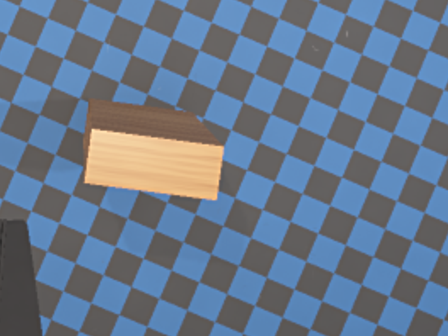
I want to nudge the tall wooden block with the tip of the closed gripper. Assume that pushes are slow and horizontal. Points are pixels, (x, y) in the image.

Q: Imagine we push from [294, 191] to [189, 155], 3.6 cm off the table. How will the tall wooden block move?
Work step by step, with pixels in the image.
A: In the image, it goes mostly left.
The center of mass is at [145, 143].
The push's line passes through the center of mass.
Pushing left, through the center of mass, slides it with almost no turn.
Answer: It slides along with almost no turn.
